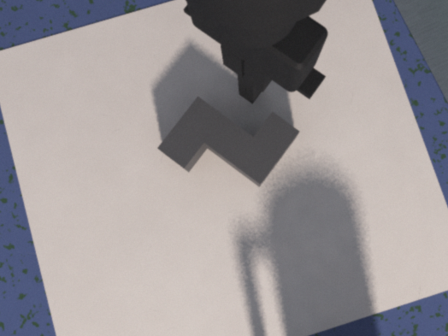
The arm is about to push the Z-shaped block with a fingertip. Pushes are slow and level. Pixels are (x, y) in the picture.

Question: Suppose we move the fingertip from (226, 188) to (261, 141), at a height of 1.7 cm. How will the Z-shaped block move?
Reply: It slides, and turns counterclockwise by about 40° (seen from above).
